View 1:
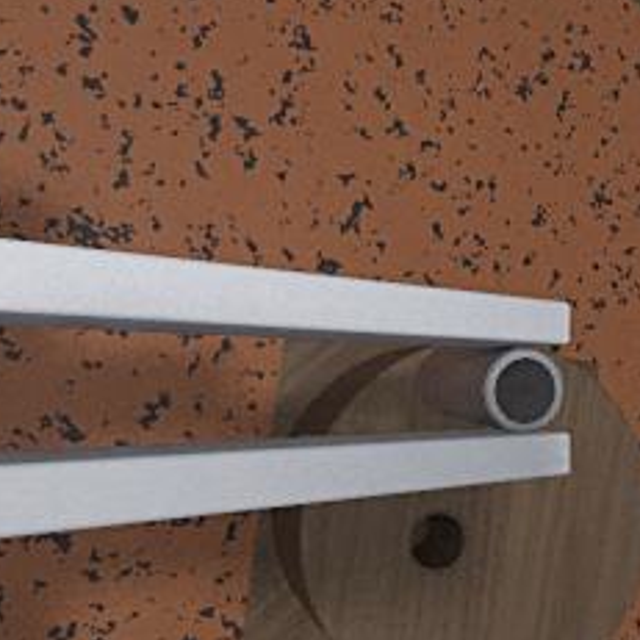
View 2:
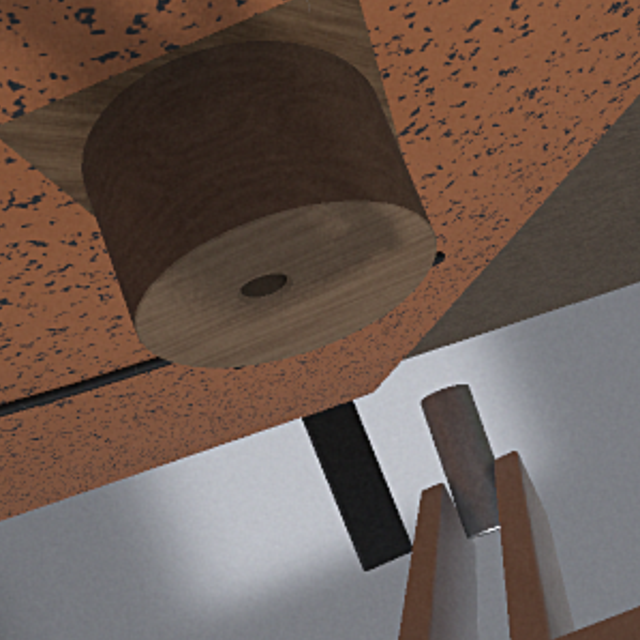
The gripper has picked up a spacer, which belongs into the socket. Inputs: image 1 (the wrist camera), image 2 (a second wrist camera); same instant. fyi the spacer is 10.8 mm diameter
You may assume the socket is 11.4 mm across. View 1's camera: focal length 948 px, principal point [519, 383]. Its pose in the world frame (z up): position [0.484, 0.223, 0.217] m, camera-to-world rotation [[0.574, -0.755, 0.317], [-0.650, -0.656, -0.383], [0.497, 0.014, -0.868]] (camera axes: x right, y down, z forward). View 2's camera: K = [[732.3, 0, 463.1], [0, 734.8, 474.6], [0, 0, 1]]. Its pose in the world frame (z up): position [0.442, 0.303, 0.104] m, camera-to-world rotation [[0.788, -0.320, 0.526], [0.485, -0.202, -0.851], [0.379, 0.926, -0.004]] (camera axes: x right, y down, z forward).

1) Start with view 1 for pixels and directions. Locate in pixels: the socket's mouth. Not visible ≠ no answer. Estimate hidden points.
[439, 542]

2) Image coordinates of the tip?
[450, 380]

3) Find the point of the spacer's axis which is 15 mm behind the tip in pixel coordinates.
[484, 385]

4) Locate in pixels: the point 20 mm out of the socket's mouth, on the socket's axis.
[472, 559]

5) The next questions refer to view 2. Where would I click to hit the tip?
[444, 394]

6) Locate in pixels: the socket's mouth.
[265, 289]

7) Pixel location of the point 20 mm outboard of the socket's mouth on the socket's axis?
[294, 364]

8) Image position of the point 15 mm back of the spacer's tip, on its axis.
[468, 462]

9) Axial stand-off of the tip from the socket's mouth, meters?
0.0448 m

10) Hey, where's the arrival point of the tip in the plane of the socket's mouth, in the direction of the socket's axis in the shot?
[368, 206]

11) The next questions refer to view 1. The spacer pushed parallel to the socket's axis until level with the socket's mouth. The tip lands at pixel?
[379, 382]

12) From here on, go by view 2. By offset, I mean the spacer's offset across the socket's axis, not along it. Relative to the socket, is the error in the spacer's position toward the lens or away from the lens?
Toward the lens

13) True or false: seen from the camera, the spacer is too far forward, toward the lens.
True

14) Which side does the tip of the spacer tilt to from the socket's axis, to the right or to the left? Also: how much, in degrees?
2.7 degrees right

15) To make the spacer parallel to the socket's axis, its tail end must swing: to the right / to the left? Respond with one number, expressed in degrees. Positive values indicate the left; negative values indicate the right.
-2.7

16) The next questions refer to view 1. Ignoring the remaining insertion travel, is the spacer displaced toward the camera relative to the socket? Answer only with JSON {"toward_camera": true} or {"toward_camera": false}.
{"toward_camera": true}

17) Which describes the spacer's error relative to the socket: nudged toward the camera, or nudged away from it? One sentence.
It's nudged toward the camera.

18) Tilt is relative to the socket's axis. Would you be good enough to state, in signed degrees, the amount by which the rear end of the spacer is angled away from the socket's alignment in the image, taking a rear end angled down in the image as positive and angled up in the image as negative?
+2.6°

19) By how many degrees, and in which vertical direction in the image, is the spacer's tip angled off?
2.6° up

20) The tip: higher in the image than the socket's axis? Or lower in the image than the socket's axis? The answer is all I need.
Higher
